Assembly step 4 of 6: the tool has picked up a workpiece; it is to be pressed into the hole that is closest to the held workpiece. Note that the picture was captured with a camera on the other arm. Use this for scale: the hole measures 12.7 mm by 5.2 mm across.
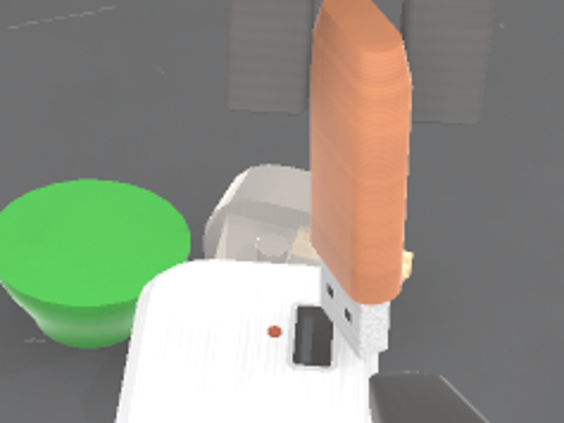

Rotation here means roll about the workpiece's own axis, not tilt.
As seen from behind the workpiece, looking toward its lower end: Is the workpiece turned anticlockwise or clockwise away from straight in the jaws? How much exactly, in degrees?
30° anticlockwise
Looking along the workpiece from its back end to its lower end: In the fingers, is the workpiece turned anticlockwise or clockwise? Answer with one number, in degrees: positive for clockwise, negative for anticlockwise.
-30
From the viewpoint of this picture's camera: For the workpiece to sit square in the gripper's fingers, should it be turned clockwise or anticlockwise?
Clockwise
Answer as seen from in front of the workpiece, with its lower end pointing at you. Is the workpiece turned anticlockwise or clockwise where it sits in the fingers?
Clockwise
